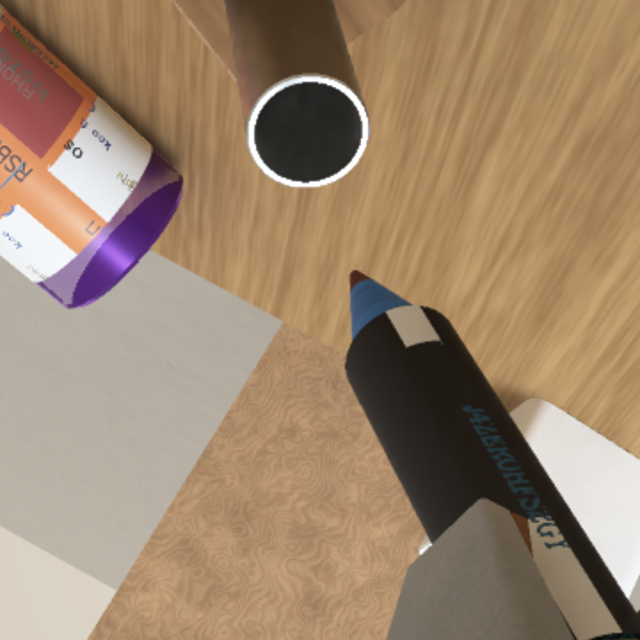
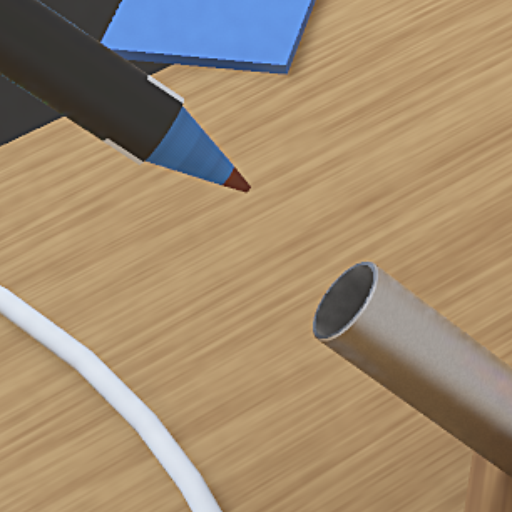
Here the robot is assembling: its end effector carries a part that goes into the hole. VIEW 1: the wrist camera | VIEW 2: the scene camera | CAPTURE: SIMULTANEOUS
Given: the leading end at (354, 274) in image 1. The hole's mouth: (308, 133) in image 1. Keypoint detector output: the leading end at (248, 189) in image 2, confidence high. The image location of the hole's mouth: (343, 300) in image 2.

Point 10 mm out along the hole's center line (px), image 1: (315, 161)
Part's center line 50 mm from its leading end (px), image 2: (53, 60)
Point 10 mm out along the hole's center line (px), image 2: (311, 276)
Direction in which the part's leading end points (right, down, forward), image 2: [0.78, 0.53, 0.33]
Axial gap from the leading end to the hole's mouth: 32.1 mm
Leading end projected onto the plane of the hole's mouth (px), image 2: (354, 268)
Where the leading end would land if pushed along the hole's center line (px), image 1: (330, 174)
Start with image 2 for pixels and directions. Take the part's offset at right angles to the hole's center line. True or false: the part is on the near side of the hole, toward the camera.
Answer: False
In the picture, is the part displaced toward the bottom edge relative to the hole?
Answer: No
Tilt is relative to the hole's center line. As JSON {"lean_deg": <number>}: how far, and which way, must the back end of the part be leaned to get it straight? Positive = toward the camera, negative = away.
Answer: {"lean_deg": 9}
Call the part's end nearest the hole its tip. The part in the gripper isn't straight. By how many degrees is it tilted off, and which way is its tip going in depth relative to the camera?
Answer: 9°, tip toward the camera
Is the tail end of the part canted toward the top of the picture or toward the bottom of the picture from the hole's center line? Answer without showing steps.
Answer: Down
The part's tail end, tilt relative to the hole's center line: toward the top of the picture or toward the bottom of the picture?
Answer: Down
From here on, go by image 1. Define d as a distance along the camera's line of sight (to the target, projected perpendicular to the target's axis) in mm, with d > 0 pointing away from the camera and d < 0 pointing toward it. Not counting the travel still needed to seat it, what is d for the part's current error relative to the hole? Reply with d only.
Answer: 8.8
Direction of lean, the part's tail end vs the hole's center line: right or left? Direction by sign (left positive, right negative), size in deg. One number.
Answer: -10
